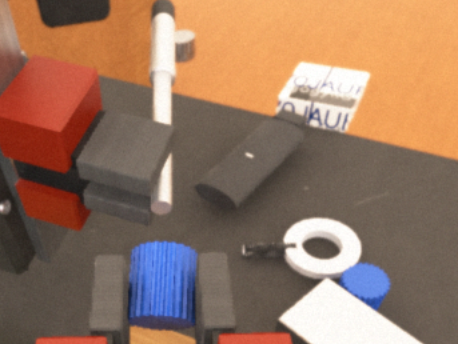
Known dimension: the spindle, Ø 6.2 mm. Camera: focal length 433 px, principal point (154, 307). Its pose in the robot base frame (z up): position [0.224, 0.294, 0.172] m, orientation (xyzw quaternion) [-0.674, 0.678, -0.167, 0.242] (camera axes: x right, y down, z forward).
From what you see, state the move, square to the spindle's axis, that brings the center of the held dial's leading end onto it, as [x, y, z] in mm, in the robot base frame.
[-0.1, 1.0, 1.4]

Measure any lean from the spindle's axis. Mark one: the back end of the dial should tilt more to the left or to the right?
right

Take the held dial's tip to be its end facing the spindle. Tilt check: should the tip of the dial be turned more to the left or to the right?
left
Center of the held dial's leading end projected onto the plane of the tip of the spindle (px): (164, 210)
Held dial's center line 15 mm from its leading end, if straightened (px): (164, 300)
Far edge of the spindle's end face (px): (161, 214)

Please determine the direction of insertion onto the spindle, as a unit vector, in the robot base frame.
[0.99, 0.00, 0.10]
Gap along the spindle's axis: 16 mm
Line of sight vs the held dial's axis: 68 degrees
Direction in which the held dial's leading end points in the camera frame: [0.06, -0.97, 0.26]
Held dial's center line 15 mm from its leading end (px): (161, 305)
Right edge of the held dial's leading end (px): (195, 256)

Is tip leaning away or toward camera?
toward

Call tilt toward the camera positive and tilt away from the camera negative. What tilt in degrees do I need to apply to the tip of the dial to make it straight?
-13°
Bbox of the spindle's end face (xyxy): [150, 200, 171, 214]

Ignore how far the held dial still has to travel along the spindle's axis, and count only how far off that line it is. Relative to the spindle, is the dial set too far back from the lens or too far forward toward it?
Too far back from the lens, 1 mm.

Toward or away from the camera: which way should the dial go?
Toward the camera
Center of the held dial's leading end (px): (164, 254)
